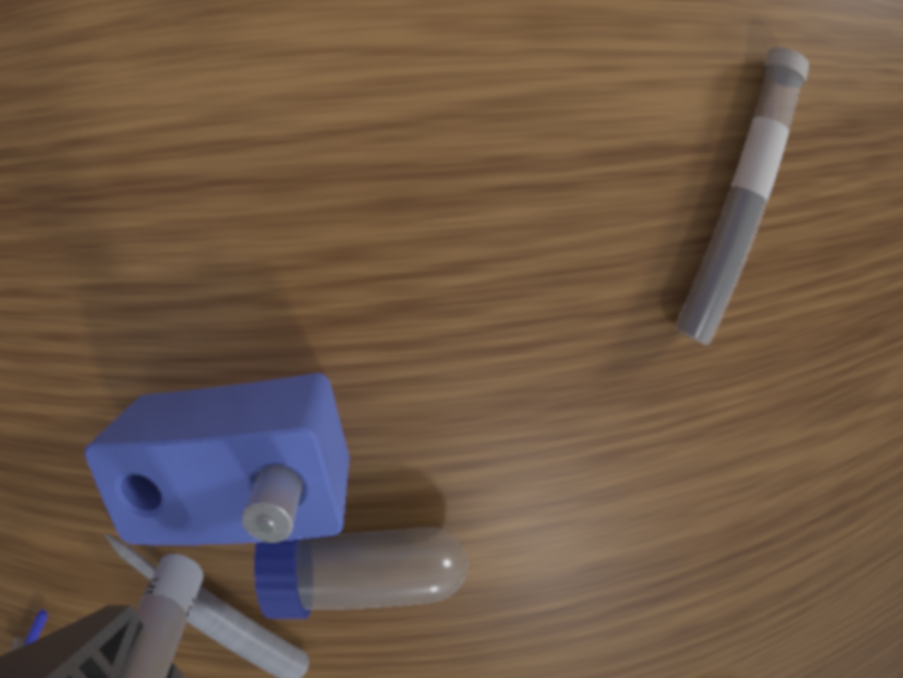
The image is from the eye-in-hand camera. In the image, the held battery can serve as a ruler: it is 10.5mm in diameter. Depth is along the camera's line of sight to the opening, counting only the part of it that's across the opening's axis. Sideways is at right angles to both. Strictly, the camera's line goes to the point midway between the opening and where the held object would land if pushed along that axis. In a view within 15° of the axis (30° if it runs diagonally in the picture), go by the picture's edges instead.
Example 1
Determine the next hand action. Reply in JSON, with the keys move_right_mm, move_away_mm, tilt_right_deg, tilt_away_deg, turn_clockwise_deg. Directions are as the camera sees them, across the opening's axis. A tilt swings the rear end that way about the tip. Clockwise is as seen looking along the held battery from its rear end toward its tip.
{"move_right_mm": -17.6, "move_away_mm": -5.1, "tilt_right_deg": -1, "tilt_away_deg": 2, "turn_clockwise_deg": 0}
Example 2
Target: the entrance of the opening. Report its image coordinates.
(139,495)
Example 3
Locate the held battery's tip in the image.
(181,569)
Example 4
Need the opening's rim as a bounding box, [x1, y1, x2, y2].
[119, 476, 160, 513]
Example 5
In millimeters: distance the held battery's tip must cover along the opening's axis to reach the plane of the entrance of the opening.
10.4 mm
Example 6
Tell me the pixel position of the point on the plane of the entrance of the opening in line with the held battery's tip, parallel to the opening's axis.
(193,544)
